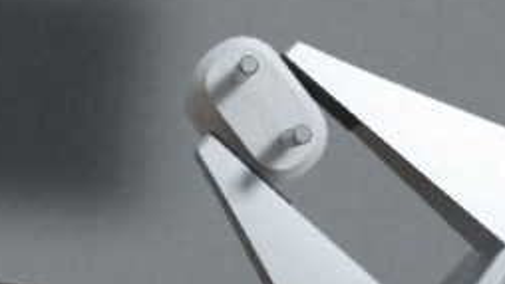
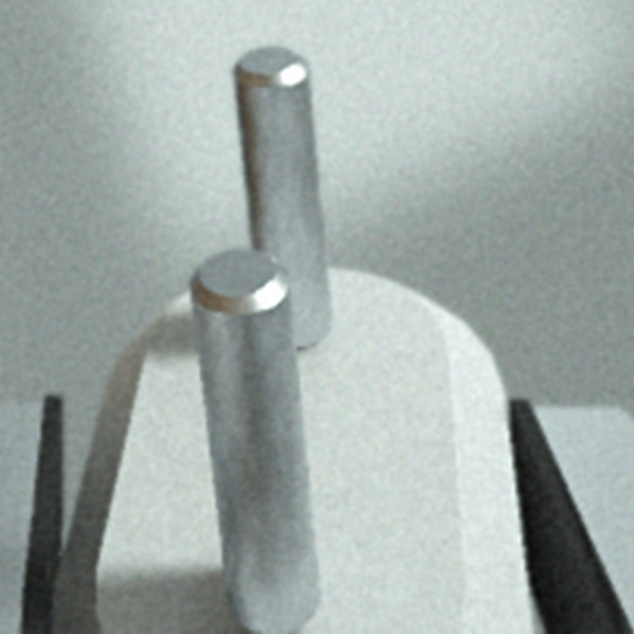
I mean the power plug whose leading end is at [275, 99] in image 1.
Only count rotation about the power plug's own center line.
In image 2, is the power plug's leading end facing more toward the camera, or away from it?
Toward
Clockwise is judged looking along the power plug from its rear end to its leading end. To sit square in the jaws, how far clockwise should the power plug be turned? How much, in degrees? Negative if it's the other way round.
9
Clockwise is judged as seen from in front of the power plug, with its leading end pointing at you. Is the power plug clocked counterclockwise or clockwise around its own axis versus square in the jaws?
Clockwise
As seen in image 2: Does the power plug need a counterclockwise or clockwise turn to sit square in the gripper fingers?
Counterclockwise
